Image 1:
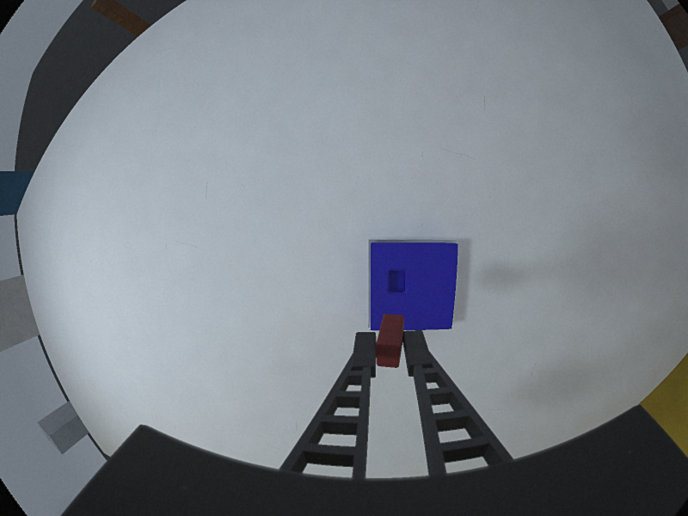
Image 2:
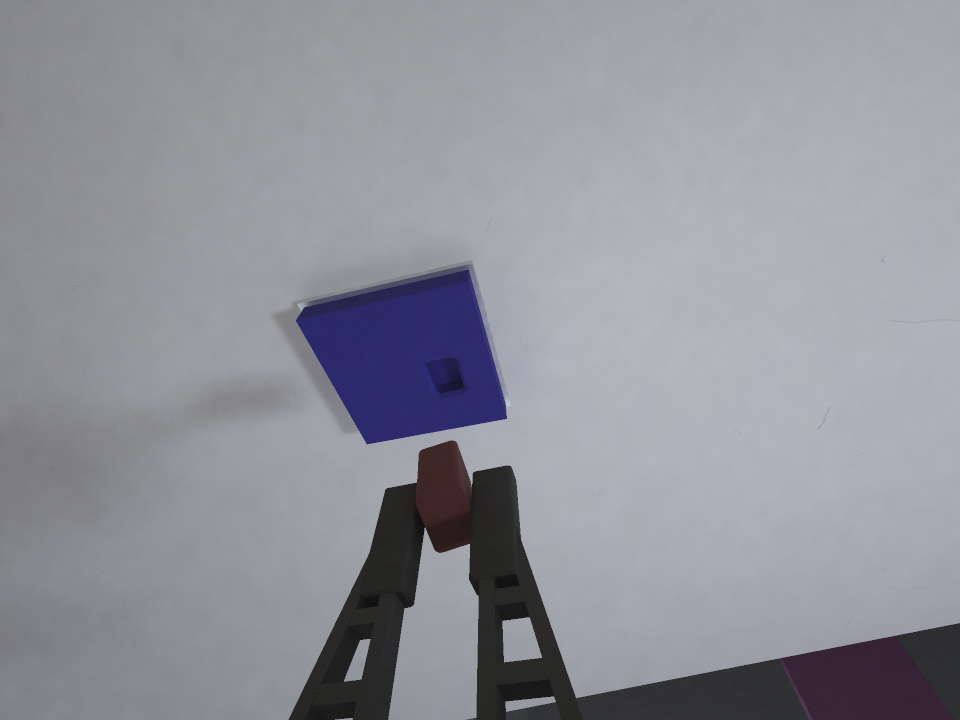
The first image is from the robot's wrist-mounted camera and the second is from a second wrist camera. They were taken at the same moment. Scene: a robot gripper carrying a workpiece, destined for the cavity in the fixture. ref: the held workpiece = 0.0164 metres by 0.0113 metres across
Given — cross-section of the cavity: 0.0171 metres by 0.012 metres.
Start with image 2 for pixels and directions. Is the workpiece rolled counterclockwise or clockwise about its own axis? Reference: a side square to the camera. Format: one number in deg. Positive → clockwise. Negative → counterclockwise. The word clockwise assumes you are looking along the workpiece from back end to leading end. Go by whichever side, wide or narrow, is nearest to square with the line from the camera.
-15
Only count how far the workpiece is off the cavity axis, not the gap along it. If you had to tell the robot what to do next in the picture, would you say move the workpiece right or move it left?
I'd say move it left.
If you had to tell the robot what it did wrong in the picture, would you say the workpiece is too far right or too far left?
I'd say it's too far right.
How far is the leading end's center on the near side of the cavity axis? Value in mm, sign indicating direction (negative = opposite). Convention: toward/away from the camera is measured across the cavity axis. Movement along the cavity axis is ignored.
+12.2
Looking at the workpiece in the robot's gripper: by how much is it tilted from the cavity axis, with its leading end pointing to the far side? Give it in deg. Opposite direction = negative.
+20
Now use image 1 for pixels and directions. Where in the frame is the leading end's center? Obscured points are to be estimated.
(393, 326)
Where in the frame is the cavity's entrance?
(397, 282)
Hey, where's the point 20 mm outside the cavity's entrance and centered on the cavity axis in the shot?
(399, 289)
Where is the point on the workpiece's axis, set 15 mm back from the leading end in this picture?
(389, 345)
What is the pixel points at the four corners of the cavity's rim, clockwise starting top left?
(389, 270), (405, 270), (405, 293), (389, 293)
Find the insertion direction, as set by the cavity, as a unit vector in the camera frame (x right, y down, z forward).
[0.09, -0.14, 0.99]
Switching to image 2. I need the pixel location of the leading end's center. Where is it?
(445, 469)
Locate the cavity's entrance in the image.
(445, 378)
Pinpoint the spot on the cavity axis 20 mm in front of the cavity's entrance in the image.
(442, 411)
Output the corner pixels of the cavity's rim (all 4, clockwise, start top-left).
(424, 364), (453, 358), (464, 390), (437, 396)
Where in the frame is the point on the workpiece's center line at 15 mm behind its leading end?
(447, 500)
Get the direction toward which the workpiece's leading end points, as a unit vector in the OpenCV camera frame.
[-0.11, -0.29, 0.95]
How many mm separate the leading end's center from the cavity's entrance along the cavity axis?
56.6 mm
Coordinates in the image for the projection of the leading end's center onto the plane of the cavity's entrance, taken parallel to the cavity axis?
(452, 354)
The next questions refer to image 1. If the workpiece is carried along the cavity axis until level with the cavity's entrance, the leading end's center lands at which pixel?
(388, 295)
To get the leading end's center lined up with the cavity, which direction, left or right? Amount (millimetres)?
Right, 8.7 mm
